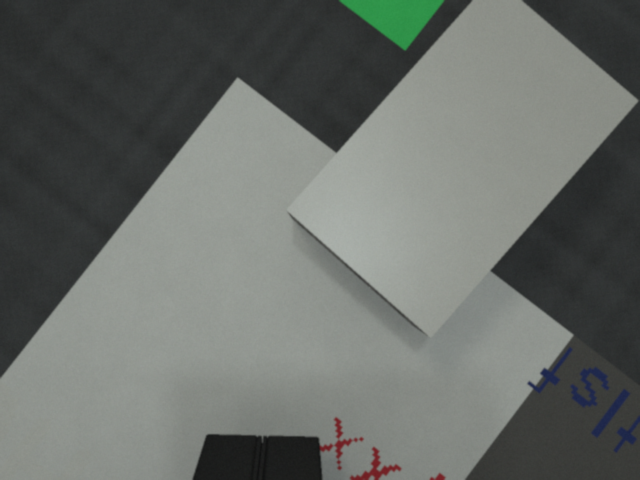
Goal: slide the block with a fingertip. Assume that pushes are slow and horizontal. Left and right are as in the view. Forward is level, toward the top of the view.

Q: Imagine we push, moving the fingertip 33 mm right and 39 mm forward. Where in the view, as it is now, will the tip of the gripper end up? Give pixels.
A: (443, 255)

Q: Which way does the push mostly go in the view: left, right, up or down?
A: up

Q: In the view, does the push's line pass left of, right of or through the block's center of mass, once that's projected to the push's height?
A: Right of it

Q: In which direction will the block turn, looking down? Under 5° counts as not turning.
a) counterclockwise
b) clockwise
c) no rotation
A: a
